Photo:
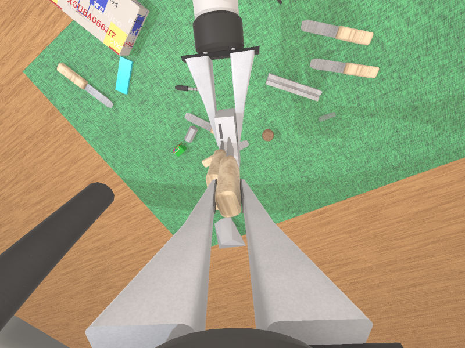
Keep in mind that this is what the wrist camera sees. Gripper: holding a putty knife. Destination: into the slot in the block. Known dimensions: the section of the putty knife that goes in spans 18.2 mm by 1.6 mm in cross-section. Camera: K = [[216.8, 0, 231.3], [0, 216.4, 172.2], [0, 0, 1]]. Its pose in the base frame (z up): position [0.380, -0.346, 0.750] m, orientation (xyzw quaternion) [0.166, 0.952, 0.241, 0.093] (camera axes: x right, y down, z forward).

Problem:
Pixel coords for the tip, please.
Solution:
(231, 142)
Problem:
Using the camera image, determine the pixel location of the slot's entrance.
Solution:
(220, 131)
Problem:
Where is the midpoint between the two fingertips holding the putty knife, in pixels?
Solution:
(228, 184)
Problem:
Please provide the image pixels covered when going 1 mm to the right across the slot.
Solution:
0.8
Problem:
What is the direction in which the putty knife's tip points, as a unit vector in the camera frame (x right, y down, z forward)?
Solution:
[0.01, -0.45, 0.90]
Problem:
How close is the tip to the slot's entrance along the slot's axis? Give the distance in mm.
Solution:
Unclear at this size: roughly 16 to 45 mm. A closer look would help.
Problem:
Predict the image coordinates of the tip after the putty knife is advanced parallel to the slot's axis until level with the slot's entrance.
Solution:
(232, 135)
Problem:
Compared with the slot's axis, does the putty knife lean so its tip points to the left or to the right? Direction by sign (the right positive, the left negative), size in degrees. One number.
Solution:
-2
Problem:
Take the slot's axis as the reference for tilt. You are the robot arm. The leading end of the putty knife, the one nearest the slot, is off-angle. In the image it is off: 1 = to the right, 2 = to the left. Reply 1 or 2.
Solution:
2
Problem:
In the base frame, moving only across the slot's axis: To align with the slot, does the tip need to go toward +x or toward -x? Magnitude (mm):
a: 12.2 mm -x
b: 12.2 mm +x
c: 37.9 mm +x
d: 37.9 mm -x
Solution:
b
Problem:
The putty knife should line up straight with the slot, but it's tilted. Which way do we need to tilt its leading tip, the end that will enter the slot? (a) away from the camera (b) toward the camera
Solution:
b
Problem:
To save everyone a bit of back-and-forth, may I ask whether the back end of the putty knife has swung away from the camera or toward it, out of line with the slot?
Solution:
Toward
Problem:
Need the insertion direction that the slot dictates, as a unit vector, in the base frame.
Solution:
[0.03, -0.01, -1.00]
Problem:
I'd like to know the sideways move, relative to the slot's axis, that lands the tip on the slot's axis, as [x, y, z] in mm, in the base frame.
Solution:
[12.2, -9.7, 0.5]
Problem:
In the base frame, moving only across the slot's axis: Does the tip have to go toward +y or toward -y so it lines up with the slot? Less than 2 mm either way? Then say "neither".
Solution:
-y
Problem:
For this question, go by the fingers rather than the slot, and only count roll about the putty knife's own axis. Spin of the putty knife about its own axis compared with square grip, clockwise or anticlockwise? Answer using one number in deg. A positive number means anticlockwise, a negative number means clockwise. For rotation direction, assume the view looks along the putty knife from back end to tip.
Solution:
+18
